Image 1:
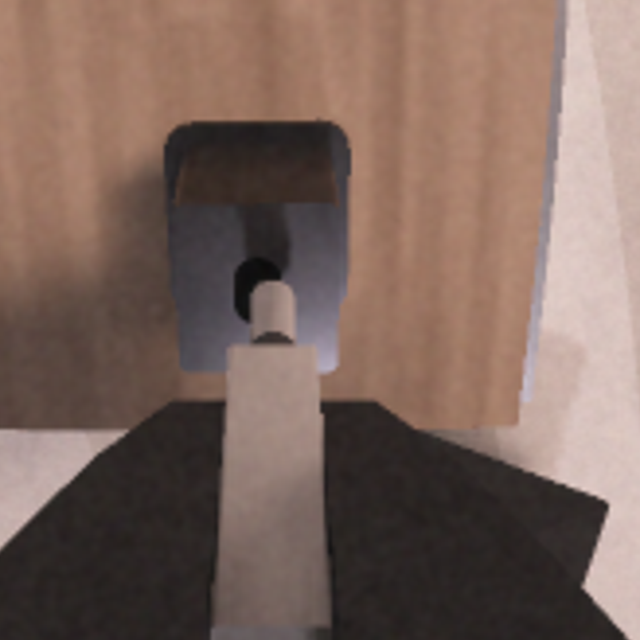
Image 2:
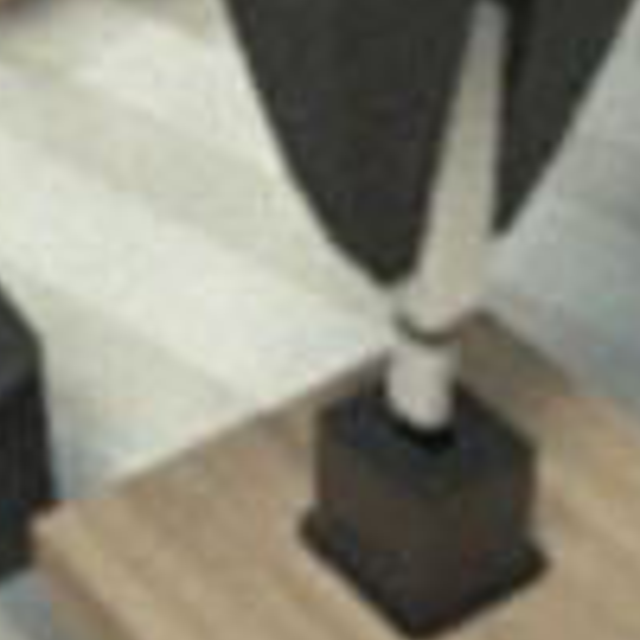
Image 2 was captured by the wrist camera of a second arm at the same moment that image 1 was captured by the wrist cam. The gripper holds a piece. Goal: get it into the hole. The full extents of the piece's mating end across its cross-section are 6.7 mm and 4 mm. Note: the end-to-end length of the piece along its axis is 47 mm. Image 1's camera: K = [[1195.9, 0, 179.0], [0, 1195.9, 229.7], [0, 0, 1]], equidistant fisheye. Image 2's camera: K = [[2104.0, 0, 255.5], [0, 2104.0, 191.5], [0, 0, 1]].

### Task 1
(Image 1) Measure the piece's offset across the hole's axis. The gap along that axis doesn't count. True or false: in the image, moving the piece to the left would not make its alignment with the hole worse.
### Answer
True
